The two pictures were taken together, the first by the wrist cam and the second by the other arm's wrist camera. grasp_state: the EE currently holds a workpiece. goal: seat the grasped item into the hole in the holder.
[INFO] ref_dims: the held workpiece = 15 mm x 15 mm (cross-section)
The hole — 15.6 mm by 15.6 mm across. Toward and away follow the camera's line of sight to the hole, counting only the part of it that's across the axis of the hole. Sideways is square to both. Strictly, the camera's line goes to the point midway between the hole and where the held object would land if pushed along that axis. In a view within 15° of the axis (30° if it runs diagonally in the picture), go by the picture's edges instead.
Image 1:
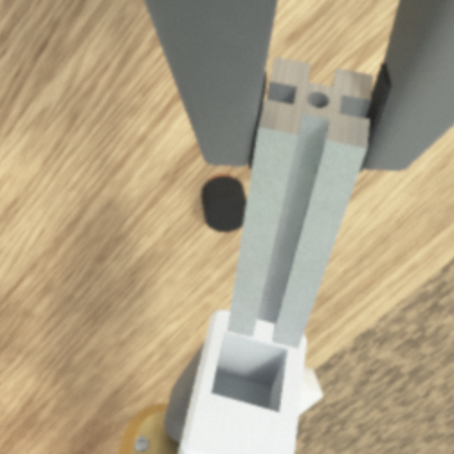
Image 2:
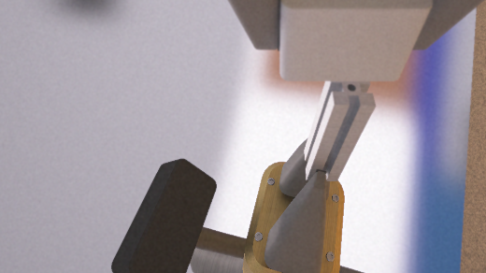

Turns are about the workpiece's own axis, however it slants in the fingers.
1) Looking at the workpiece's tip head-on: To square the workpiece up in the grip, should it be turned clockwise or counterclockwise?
clockwise
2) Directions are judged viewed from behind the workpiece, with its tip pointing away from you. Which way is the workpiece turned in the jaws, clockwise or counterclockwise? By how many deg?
clockwise, 12.9°
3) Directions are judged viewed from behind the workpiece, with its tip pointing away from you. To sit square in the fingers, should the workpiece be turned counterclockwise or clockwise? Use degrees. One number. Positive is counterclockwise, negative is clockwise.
12.9
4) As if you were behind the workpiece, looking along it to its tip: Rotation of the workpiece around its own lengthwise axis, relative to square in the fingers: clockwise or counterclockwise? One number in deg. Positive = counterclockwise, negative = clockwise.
-12.9
